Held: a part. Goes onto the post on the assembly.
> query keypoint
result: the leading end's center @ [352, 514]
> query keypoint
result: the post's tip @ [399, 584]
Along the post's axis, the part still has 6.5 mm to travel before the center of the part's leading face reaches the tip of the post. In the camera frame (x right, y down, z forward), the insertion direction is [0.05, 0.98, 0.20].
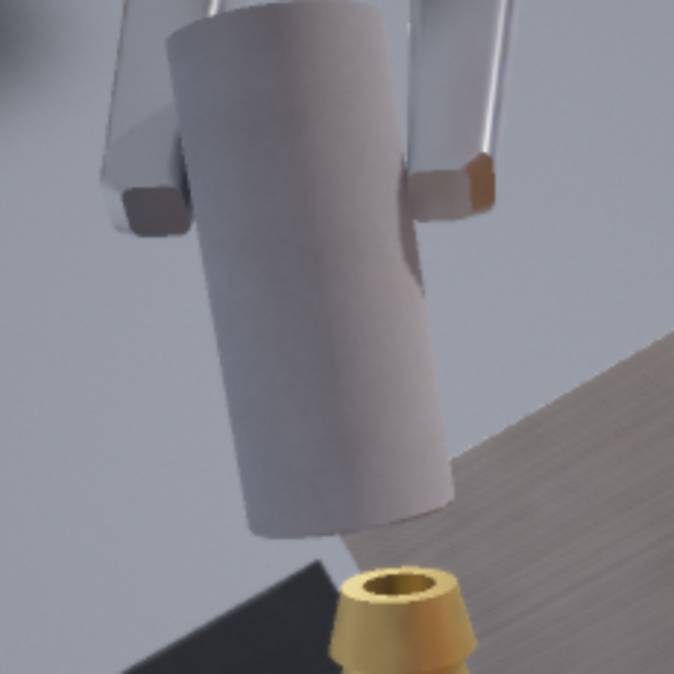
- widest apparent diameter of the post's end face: 116 px
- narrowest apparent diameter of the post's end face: 34 px
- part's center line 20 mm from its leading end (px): [309, 243]
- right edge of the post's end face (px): [456, 580]
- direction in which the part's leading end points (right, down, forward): [0.15, 0.98, 0.13]
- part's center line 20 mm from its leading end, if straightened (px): [334, 240]
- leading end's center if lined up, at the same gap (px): [394, 503]
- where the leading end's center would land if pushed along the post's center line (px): [358, 598]
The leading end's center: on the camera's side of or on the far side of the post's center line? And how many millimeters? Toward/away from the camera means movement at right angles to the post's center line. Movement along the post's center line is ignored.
2.9 mm to the camera's side
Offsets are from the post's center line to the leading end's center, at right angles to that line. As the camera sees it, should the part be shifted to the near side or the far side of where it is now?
the far side
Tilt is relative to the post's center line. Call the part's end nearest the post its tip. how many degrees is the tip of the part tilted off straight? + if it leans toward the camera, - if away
+4°
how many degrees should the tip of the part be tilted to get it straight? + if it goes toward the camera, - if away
-4°
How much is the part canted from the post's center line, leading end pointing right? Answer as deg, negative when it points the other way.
5
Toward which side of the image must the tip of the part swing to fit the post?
Left
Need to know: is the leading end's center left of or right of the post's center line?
left
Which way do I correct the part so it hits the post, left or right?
right
